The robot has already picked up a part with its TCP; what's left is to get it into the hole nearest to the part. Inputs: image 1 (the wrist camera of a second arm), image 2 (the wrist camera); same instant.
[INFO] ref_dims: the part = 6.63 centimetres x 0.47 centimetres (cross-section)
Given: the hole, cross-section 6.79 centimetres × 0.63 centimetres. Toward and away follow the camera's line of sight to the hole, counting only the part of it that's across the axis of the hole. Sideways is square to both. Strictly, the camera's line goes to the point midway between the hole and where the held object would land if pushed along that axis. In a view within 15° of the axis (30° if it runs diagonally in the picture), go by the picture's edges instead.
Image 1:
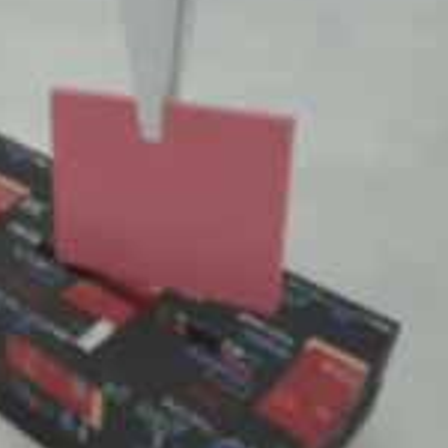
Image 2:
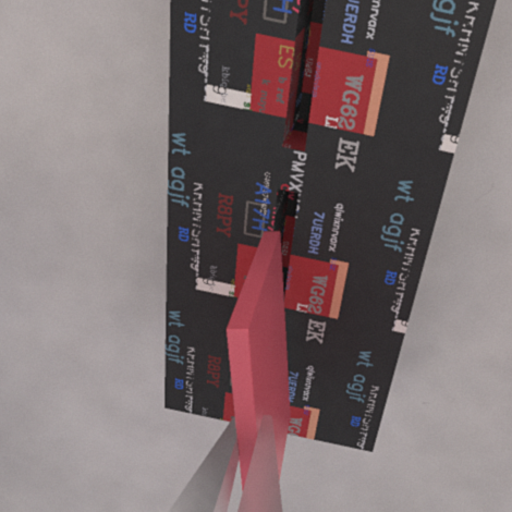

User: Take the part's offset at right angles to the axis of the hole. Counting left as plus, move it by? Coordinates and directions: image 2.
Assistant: 5 mm
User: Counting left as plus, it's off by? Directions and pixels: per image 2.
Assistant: -5 mm
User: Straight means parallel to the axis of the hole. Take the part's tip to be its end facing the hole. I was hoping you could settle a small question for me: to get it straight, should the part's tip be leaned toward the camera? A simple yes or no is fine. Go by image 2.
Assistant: Yes
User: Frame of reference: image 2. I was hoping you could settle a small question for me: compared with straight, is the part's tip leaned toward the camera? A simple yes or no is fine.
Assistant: No
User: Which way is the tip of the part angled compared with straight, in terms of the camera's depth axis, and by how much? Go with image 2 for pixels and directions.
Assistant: Away from the camera, 10°
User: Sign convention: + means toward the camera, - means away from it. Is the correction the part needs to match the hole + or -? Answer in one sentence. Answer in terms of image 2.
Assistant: The correction is +.
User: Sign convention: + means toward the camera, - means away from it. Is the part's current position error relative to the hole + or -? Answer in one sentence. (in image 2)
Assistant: The error is -.
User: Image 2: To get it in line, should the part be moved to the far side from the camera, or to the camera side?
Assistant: To the camera side, 10 mm.
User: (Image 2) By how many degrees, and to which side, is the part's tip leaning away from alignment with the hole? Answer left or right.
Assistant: 3 degrees, left
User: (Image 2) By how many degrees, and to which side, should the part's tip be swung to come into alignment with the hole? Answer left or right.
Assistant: 3 degrees, right
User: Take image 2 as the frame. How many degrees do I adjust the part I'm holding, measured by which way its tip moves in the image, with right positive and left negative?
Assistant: 3°
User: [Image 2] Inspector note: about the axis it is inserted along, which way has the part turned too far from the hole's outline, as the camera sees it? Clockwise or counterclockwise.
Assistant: counterclockwise
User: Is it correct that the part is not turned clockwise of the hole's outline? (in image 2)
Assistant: Yes
